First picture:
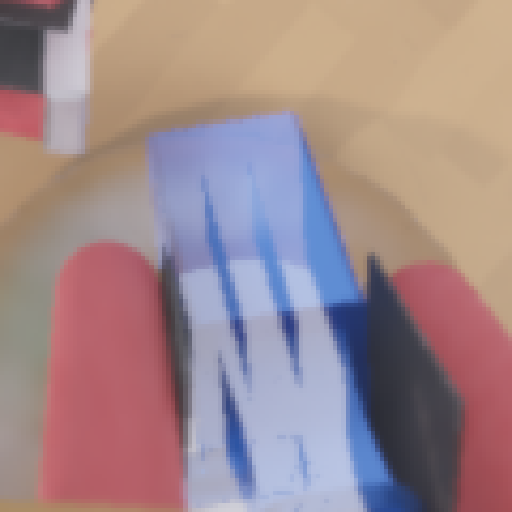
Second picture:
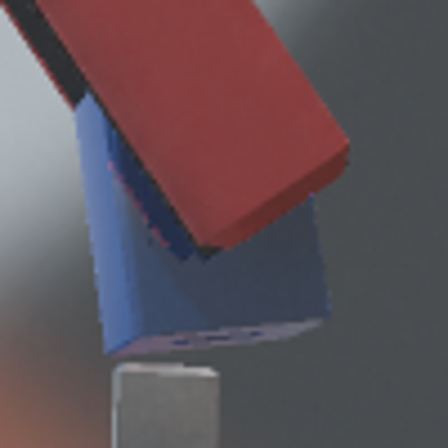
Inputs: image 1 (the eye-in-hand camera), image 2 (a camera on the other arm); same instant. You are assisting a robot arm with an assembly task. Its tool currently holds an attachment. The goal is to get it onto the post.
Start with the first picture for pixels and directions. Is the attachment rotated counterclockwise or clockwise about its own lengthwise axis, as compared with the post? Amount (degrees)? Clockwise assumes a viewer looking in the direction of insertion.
8 deg counterclockwise
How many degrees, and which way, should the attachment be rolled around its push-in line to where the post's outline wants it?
8° clockwise.
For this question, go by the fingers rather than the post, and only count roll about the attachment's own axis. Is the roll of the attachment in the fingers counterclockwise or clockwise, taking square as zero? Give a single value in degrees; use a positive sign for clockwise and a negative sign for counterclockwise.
-9
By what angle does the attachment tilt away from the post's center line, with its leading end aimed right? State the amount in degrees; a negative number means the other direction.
-7
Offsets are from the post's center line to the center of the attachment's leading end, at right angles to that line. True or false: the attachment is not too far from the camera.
False
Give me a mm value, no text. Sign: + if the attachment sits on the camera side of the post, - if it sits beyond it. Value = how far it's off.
-7.5
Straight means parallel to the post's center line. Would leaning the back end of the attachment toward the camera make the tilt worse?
Yes
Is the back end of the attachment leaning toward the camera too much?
Yes
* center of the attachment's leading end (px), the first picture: (227, 198)
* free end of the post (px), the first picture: (65, 126)
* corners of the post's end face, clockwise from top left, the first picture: (51, 99), (80, 100), (77, 153), (49, 152)
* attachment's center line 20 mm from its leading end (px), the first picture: (272, 357)
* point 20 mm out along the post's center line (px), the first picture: (62, 308)
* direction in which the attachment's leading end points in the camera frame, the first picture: [-0.11, -0.55, 0.83]
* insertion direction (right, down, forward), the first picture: [0.01, -0.68, 0.73]
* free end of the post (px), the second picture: (166, 365)
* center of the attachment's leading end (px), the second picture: (216, 338)
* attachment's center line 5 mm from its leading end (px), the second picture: (208, 285)
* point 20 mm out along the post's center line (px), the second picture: (176, 129)
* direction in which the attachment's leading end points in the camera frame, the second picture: [0.11, 0.97, -0.21]
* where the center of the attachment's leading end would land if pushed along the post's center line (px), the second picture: (215, 367)
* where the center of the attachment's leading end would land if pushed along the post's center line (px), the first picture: (225, 176)
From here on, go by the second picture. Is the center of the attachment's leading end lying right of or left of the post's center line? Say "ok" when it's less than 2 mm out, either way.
right
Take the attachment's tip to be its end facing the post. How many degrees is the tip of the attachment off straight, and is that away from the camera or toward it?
5°, toward the camera
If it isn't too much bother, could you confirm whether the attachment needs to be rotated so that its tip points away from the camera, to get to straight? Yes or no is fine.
Yes
